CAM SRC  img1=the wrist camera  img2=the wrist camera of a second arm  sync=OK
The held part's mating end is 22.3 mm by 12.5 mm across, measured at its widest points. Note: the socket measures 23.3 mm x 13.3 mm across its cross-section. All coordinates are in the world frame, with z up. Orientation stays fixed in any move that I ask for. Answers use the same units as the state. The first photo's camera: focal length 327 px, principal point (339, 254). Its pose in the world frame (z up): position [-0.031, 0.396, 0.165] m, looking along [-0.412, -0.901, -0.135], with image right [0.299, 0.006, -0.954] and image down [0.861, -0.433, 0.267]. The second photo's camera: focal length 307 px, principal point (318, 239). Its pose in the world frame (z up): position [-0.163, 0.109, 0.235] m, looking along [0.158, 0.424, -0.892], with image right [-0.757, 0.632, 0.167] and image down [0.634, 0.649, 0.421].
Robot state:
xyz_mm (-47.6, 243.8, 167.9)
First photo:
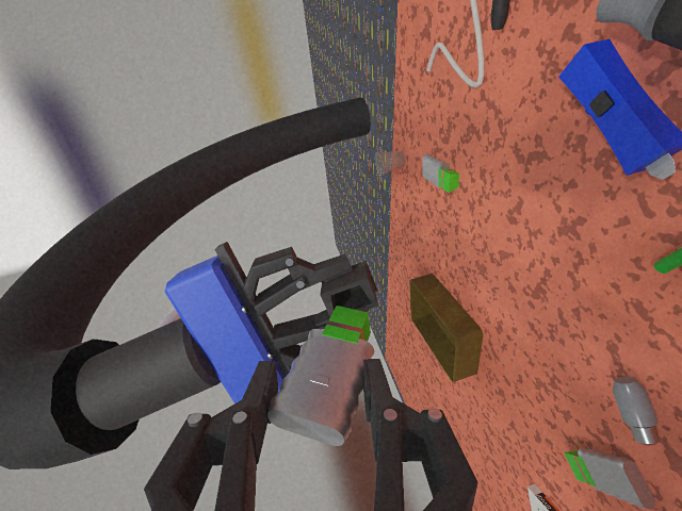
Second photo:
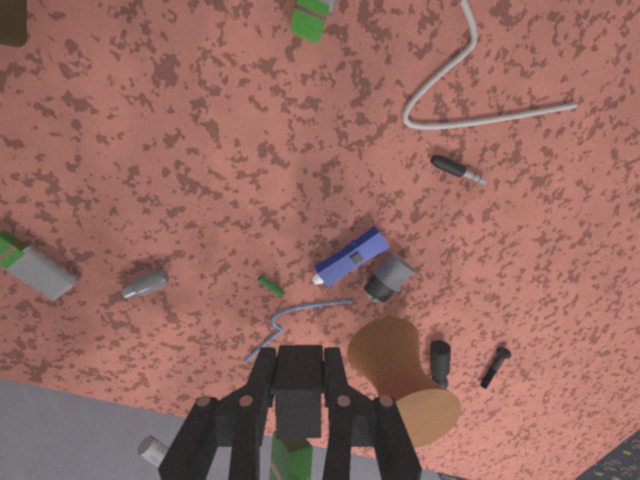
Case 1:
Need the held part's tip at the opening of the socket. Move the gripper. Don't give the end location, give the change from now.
(-12.0, -8.2, -2.8)
